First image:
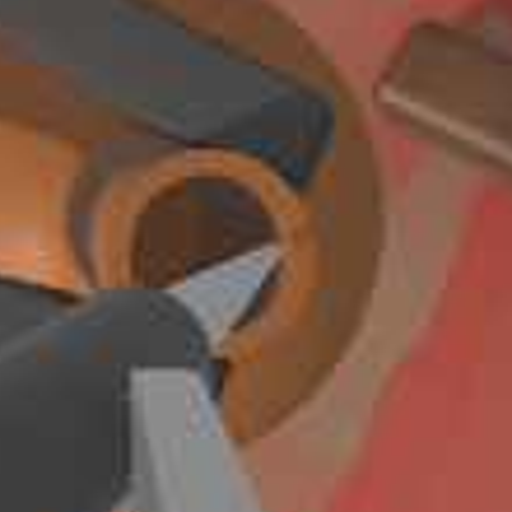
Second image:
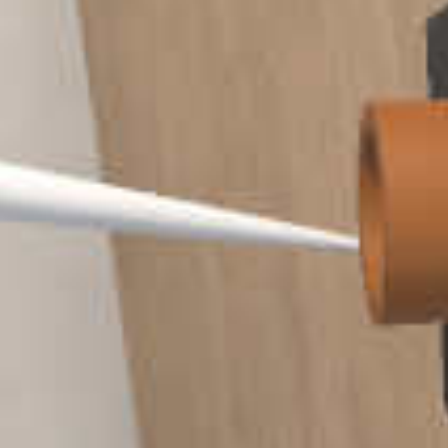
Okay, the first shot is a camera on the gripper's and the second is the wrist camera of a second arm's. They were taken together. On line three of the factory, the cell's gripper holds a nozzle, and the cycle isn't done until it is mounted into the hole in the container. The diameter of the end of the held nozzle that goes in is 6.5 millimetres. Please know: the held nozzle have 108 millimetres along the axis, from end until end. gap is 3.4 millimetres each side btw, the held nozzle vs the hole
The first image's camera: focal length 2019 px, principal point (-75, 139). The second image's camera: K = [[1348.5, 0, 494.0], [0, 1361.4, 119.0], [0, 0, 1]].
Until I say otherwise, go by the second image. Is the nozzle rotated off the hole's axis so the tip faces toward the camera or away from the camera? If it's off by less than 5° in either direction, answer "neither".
Away
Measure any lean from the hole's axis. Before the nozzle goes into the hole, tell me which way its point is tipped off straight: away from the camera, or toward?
Away
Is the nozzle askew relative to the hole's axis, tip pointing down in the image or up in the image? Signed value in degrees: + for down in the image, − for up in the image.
10.8
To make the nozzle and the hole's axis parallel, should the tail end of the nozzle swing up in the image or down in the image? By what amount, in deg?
Down, 10.8°
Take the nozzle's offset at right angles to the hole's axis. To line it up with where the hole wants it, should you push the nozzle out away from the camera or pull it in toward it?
Pull in
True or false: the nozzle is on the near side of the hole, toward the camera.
False
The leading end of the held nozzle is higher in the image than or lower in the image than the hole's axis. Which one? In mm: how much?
Lower, 2.5 mm
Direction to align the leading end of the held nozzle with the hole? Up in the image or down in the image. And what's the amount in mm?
Up, 2.5 mm
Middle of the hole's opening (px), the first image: (210, 254)
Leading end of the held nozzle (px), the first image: (273, 250)
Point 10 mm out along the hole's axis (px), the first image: (228, 262)
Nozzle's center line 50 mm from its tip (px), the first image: (147, 353)
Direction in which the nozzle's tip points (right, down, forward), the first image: [0.31, -0.07, 0.95]
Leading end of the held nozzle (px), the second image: (355, 245)
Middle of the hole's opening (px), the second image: (370, 213)
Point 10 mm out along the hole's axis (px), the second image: (240, 219)
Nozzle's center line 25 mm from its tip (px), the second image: (38, 197)
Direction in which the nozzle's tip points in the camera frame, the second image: [0.88, 0.18, 0.44]
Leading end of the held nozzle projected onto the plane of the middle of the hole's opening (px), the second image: (364, 245)
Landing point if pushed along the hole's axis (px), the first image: (272, 249)
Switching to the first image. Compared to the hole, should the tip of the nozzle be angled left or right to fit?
Left.
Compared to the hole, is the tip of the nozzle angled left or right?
Right.
